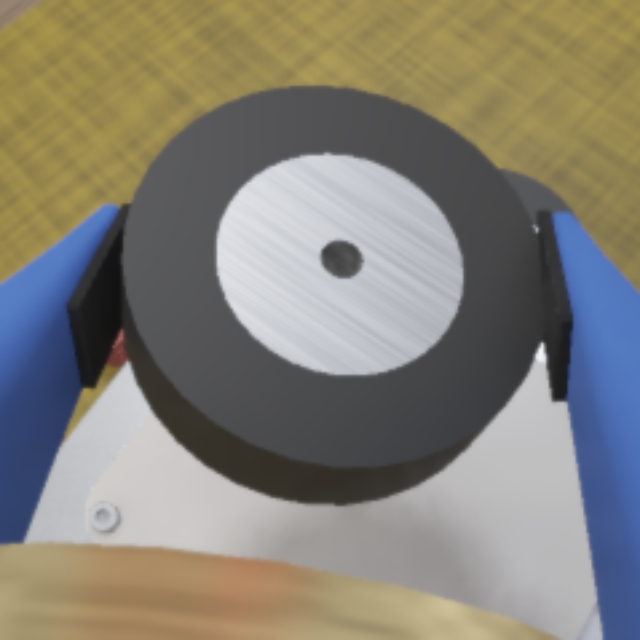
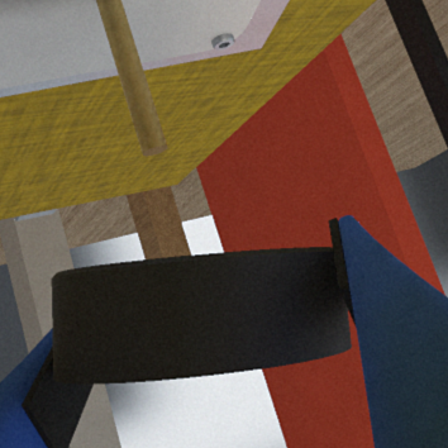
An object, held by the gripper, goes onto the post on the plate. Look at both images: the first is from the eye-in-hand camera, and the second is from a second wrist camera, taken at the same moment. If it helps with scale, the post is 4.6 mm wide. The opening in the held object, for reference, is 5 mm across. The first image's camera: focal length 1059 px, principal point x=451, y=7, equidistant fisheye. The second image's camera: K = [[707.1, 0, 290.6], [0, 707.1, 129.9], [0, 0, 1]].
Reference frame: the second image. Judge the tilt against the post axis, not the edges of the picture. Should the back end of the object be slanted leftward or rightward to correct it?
It should be slanted rightward.
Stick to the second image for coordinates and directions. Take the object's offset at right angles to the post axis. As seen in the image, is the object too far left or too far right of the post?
Too far right
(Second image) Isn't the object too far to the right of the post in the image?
Yes
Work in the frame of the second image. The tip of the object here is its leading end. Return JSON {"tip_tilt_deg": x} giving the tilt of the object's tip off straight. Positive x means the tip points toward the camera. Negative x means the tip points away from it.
{"tip_tilt_deg": 5}
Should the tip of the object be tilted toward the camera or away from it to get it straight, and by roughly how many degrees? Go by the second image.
Away from the camera, 5°
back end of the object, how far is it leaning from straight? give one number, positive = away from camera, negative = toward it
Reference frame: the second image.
+5°
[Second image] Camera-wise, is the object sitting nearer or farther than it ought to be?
farther
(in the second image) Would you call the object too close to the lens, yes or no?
No
